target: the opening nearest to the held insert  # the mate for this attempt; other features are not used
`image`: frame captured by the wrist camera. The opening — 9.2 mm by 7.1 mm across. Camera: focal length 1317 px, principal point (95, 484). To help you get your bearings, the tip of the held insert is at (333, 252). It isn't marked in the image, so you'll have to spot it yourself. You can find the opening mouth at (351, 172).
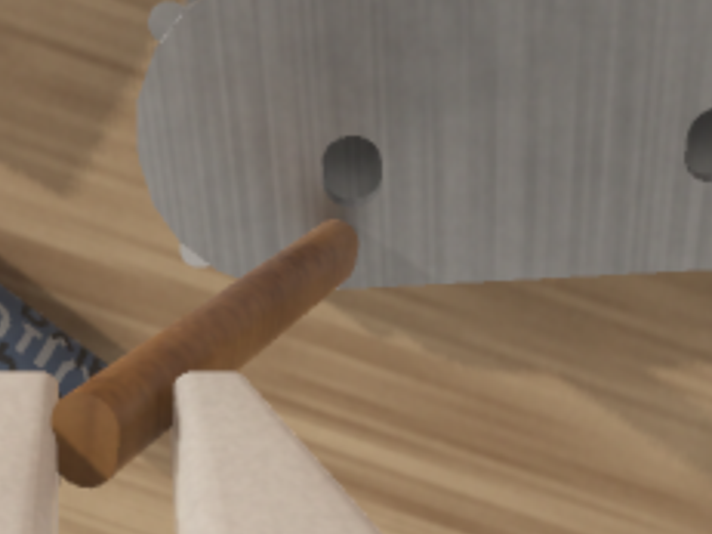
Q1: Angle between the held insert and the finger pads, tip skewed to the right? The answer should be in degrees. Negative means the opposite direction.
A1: 25
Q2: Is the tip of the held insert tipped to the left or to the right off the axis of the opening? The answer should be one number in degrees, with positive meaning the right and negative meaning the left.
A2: 14
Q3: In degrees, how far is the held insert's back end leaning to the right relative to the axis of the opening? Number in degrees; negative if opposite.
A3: -14
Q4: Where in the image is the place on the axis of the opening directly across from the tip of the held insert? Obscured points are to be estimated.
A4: (351, 177)
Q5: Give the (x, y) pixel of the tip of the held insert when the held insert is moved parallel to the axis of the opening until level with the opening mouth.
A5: (334, 246)
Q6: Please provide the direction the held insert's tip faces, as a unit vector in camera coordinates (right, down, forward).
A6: [0.43, -0.35, 0.83]
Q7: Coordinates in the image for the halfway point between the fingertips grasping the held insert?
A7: (115, 415)
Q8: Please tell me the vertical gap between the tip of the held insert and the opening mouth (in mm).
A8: 1.4
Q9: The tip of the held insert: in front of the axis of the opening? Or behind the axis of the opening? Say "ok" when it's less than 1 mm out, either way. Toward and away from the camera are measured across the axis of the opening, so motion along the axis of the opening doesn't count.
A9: behind
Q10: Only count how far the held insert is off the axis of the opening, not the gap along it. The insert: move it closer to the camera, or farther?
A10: Closer
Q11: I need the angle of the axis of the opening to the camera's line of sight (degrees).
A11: 24
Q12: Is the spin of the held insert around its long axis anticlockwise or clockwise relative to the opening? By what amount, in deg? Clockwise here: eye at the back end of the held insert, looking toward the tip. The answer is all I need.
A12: 10° clockwise
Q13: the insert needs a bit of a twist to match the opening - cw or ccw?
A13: ccw
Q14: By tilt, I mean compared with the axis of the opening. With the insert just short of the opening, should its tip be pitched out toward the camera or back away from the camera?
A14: Out toward the camera
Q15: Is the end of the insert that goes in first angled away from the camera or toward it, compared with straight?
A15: away
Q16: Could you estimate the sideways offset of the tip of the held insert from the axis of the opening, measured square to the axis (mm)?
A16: 10.0
